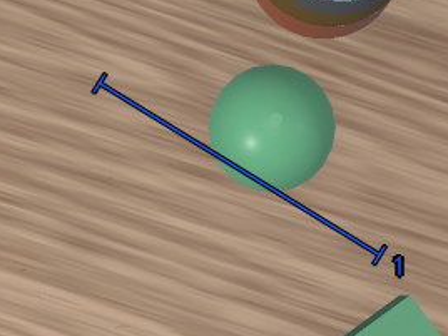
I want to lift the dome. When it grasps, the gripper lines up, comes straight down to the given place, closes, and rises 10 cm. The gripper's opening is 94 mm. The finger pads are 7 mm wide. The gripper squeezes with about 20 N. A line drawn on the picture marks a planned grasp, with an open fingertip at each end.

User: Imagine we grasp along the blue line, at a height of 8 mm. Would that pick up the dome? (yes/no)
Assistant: no
